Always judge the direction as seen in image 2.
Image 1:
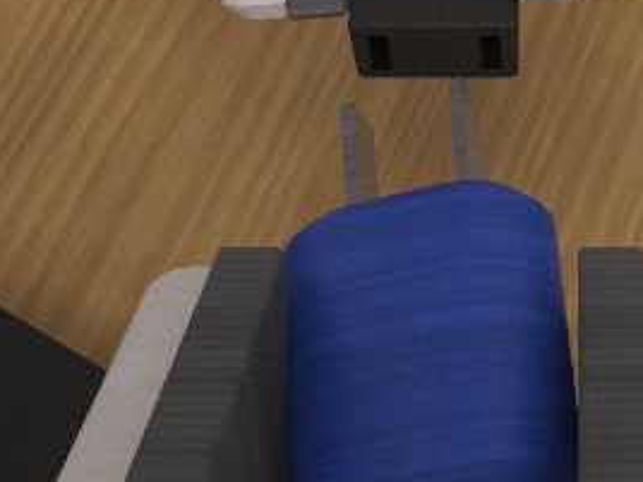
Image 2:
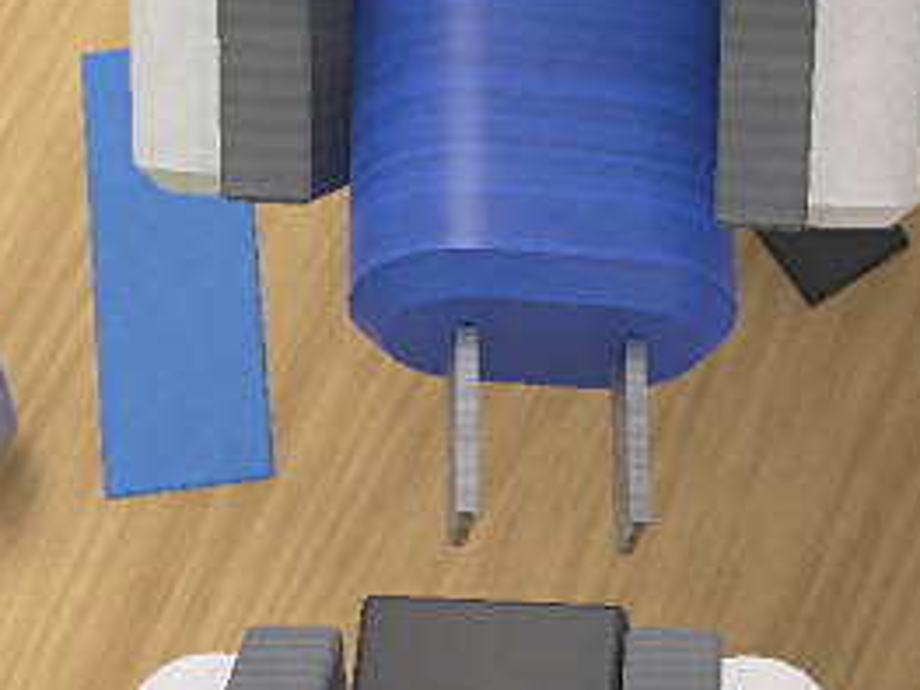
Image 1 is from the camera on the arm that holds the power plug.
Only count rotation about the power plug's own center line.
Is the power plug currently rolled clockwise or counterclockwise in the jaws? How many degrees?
16° clockwise
